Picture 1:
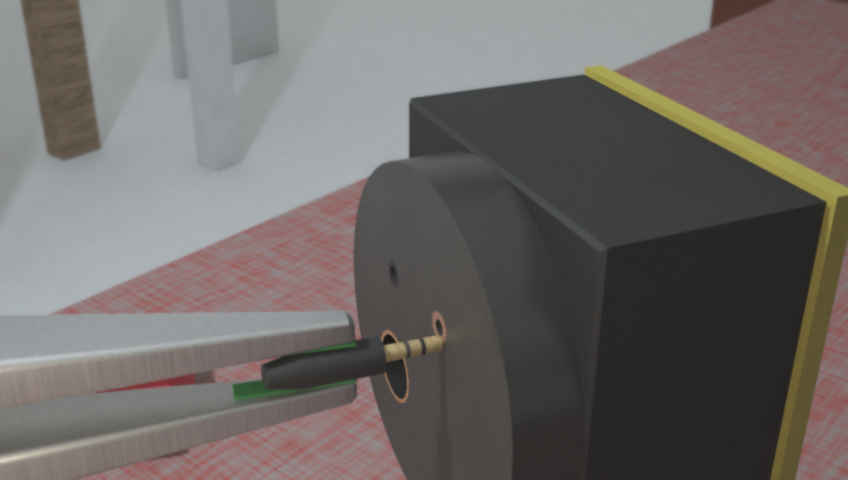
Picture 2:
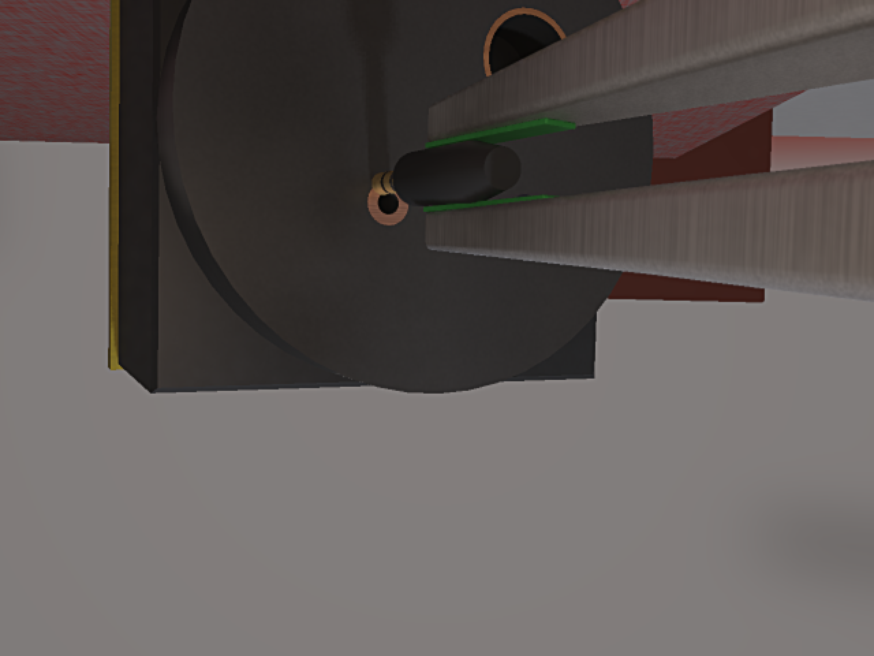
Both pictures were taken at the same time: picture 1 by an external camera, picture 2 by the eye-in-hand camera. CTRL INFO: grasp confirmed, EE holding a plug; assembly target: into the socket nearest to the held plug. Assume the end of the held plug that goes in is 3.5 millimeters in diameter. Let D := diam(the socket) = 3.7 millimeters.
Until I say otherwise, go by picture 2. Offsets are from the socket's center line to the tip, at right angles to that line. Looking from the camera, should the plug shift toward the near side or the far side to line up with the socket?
Far side
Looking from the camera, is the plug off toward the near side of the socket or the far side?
Near side
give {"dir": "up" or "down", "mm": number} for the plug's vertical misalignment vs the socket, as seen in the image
{"dir": "up", "mm": 3.2}
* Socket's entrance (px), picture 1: (439, 327)
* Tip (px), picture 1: (441, 342)
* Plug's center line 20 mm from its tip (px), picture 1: (352, 360)
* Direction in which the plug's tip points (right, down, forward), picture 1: [0.92, -0.14, 0.37]
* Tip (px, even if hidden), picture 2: (380, 183)
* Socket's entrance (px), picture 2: (388, 203)
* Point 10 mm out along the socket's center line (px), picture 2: (413, 198)
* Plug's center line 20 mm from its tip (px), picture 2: (435, 176)
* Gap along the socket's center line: 0.2 mm
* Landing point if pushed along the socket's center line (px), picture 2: (380, 183)
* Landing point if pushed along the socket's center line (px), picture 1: (442, 342)
